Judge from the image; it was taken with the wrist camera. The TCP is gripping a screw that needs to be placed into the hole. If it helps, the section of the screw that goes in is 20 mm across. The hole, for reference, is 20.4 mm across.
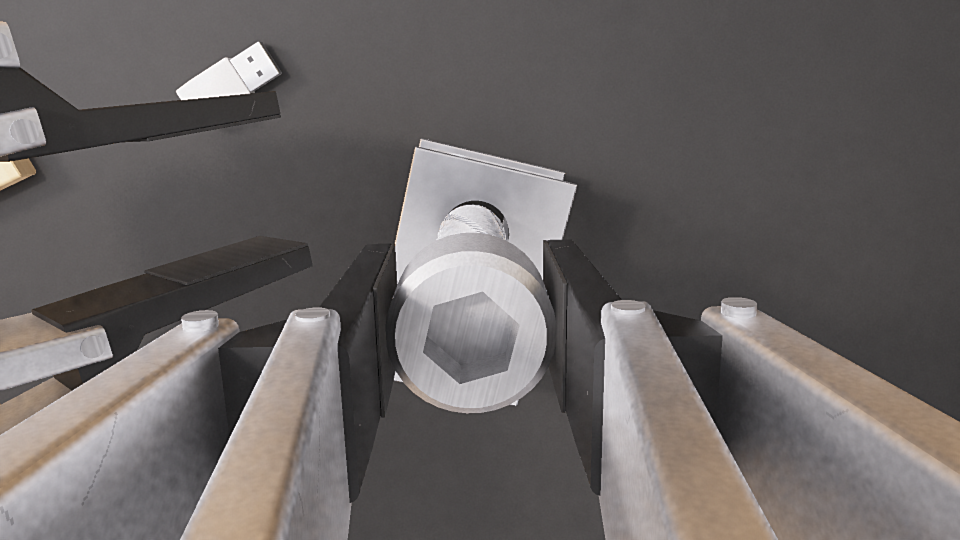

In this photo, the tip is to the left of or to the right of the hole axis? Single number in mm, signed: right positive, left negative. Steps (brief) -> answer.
Tip at [471, 236], hole at [475, 234]
Gap along the axis ≈ 3.2 mm
Pushed straight in, it lands at [471, 234]
Its miss has a component of 3.9 px left
Scale that way ≈ 3.34 px/mm
Offset = 3.9 / 3.34 = 1.2 mm
=> -1.2

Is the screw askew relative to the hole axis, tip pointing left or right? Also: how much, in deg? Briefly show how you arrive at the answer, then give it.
Tip at [471, 236]
50 mm back along its center line: [471, 283]
If it were straight, that would be at [473, 286]
The difference has a component of 2.1 px left
At about 4.41 px/mm, that's 2.1 / 4.41 = 0.5 mm
Its tail end leans asin(0.5 / 50) = 1° that way, so its tip points right
=> right, 1 deg

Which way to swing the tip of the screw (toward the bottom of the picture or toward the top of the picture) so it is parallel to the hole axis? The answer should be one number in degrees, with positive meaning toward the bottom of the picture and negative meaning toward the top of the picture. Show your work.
Tip at [471, 236]
50 mm back along its center line: [471, 283]
If it were straight, that would be at [473, 286]
The difference has a component of 2.9 px toward the top of the picture
At about 4.22 px/mm, that's 2.9 / 4.22 = 0.7 mm
Its tail end leans asin(0.7 / 50) = 1° that way, so its tip points toward the bottom of the picture
=> -1

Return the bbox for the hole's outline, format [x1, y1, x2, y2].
[441, 200, 509, 266]

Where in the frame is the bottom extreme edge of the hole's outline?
[475, 266]

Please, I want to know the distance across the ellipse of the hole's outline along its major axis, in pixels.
68 px

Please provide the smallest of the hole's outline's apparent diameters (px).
66 px

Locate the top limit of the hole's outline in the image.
[475, 200]

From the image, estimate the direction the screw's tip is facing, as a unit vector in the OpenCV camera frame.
[-0.01, -0.26, 0.97]

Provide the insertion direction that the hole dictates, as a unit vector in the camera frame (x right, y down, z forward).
[-0.02, -0.27, 0.96]

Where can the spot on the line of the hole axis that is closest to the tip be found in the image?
[475, 236]
